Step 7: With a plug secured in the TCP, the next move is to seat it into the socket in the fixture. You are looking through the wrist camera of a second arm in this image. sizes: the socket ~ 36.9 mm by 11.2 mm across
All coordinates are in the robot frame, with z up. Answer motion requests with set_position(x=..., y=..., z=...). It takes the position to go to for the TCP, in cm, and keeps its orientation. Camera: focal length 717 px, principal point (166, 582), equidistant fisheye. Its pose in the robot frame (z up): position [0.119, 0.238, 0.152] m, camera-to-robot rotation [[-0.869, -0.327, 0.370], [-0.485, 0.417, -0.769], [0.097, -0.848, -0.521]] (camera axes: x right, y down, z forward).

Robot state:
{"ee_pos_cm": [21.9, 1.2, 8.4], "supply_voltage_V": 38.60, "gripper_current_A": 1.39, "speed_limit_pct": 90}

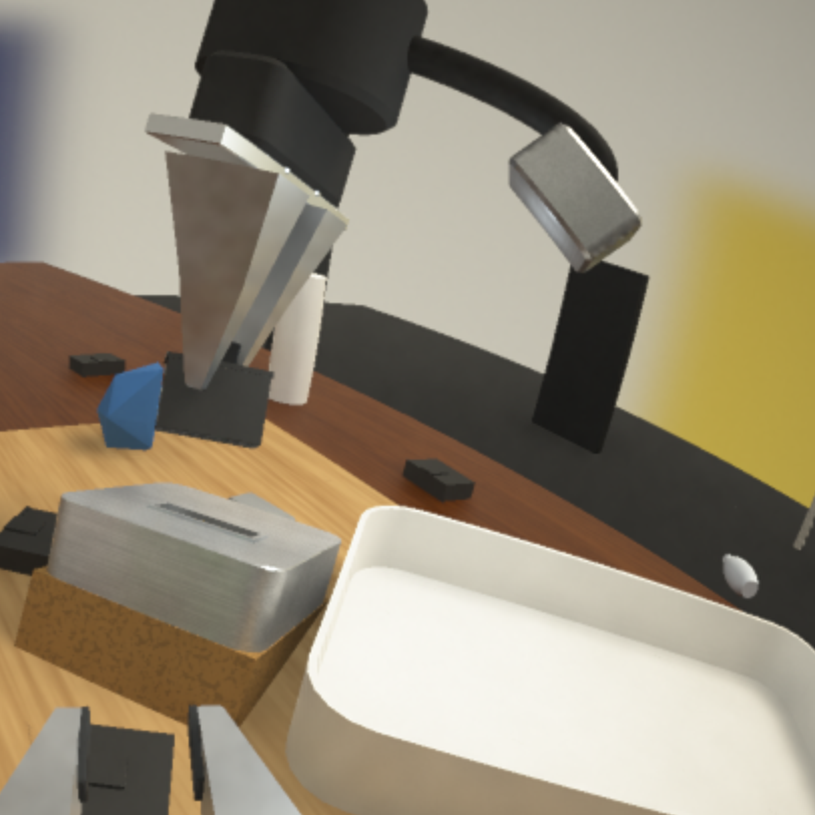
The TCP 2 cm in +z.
set_position(x=21.9, y=1.2, z=10.4)
